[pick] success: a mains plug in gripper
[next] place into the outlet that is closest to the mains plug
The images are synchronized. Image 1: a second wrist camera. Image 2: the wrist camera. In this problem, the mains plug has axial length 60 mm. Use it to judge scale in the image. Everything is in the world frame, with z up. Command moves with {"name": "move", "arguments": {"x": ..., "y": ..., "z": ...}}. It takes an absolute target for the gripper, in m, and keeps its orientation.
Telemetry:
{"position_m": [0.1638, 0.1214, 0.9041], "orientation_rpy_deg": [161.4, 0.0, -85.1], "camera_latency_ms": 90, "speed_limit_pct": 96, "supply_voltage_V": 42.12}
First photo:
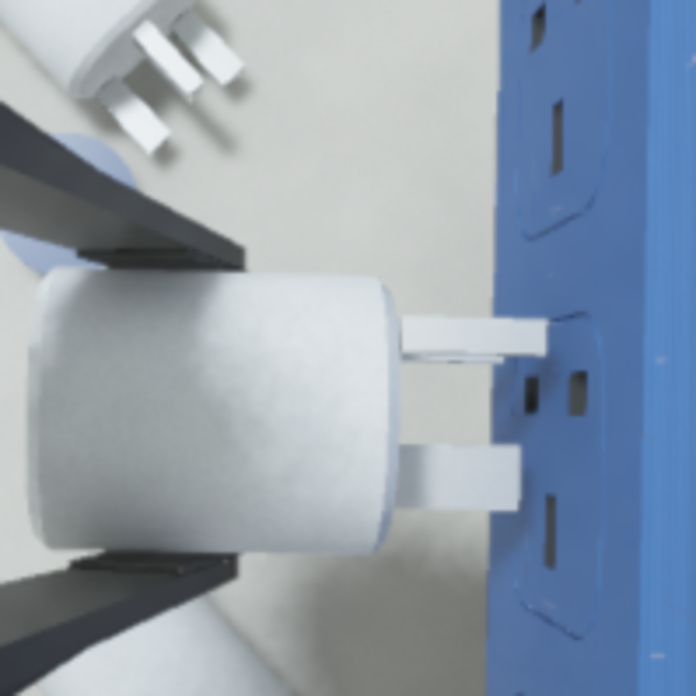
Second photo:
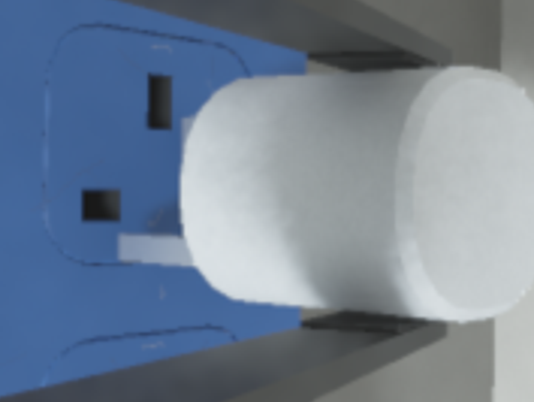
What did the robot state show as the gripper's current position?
[0.1638, 0.1214, 0.9041]
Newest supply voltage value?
42.12 V
